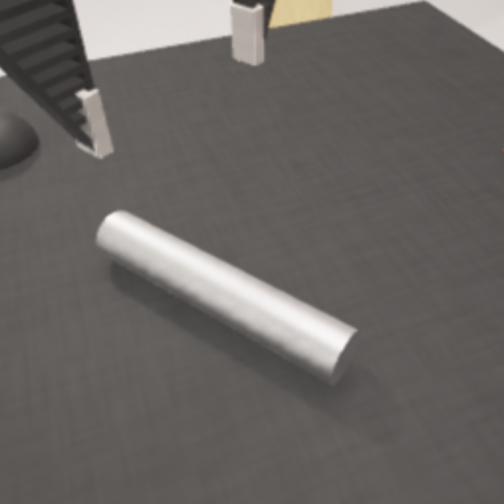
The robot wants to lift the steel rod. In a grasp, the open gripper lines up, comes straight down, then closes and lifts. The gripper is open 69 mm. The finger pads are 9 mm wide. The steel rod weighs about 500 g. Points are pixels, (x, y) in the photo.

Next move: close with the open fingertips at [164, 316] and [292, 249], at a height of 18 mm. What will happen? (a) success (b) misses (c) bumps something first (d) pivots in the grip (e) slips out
e
